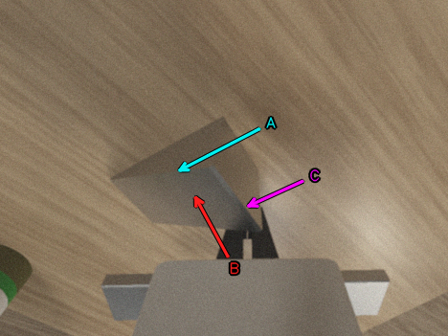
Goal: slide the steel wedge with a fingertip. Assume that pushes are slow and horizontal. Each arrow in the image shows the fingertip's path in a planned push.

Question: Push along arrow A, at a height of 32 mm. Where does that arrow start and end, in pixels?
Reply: From (259, 129) to (180, 170)

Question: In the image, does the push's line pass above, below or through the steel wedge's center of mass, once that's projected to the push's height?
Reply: Above it

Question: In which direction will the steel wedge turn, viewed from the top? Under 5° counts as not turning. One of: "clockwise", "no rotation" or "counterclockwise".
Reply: counterclockwise
